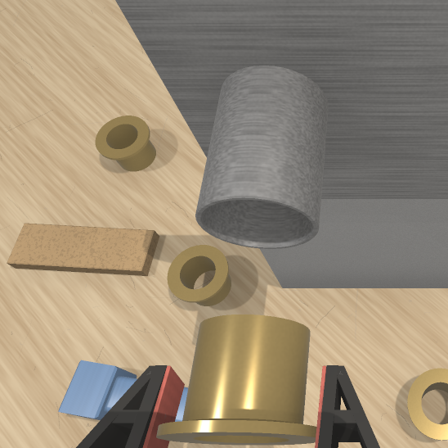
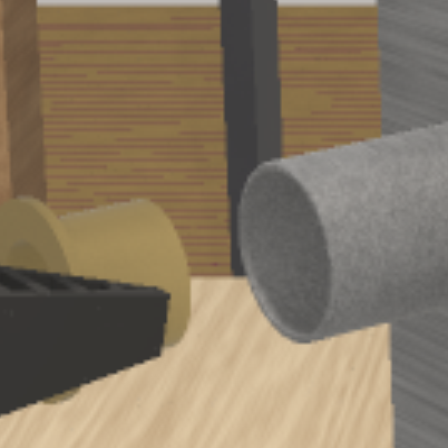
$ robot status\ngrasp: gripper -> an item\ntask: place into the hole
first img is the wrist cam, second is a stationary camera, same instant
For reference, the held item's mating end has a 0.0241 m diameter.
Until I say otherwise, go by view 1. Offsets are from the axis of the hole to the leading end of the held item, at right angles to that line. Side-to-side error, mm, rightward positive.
2.7 mm
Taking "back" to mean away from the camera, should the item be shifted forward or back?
back
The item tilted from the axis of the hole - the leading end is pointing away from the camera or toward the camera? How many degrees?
0°
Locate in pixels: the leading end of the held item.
[256, 329]
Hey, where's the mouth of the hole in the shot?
[258, 225]
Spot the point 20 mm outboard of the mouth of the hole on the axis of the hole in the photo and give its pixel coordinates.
[247, 302]
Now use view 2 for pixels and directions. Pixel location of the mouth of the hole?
[284, 253]
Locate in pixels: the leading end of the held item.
[153, 273]
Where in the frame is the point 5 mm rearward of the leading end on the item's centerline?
[126, 279]
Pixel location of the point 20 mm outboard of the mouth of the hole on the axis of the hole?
[181, 277]
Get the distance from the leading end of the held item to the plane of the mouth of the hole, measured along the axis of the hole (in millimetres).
27.3 mm
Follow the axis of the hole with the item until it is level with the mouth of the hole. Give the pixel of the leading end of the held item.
[295, 240]
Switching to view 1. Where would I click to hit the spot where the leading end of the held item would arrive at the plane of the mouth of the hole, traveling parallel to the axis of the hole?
[270, 220]
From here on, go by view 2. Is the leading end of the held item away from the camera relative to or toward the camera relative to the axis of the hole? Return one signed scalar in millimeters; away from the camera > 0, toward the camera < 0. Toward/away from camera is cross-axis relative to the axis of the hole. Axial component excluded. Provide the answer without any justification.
-4.6
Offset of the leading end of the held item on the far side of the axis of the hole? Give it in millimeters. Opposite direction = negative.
-4.6
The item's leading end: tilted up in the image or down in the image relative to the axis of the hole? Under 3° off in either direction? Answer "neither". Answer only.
neither
